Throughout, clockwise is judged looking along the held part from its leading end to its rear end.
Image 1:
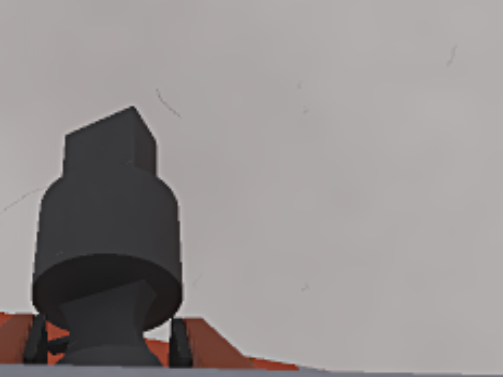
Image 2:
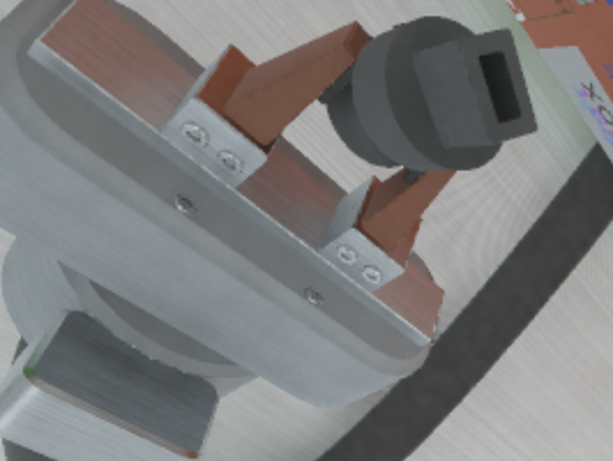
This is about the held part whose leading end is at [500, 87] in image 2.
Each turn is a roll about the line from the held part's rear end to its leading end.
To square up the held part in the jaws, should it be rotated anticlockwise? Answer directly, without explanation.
Yes
